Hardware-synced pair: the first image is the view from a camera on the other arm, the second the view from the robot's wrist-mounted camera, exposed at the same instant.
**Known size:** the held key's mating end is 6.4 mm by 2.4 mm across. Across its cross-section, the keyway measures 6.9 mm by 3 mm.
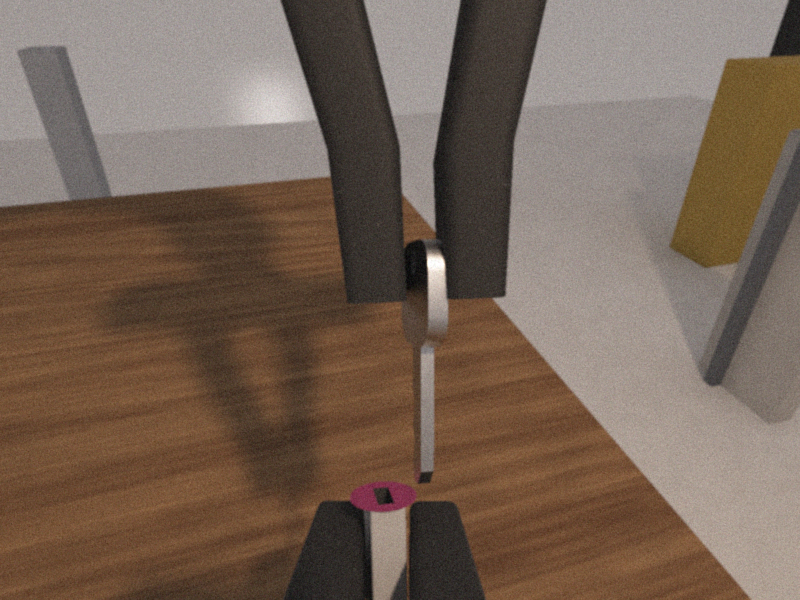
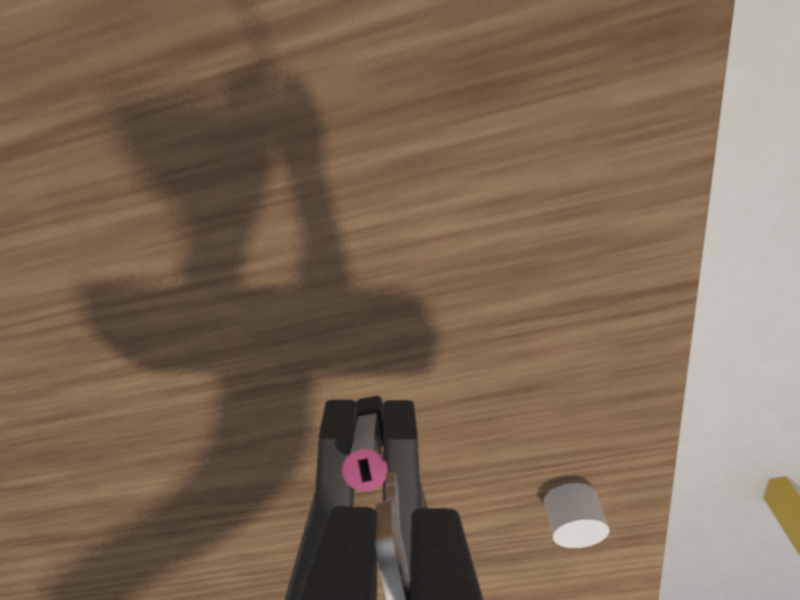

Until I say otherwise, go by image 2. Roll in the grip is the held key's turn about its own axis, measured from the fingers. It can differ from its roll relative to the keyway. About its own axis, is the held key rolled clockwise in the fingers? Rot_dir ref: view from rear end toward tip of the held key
no

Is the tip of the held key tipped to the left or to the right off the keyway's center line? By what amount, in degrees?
left, 1°

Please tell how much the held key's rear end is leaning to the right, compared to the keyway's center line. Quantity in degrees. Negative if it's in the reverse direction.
1

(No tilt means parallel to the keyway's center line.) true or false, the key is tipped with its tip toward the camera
false

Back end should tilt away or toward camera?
away

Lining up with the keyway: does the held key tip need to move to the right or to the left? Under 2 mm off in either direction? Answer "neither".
left

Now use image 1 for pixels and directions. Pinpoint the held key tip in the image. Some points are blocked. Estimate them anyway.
(422, 481)

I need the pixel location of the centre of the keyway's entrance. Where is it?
(383, 495)

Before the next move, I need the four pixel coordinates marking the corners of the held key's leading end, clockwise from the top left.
(414, 480), (427, 478), (430, 482), (417, 484)

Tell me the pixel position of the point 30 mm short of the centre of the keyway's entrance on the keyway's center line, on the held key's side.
(379, 334)

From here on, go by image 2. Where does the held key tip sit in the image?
(391, 475)

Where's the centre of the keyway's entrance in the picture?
(364, 470)

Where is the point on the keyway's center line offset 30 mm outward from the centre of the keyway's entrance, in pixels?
(356, 539)

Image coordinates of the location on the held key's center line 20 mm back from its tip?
(392, 516)

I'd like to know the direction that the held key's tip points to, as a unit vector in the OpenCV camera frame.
[-0.03, -0.14, 0.99]

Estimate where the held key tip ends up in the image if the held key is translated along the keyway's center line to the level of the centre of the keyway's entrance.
(391, 470)

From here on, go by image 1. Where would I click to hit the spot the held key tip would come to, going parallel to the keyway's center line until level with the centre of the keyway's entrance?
(422, 494)
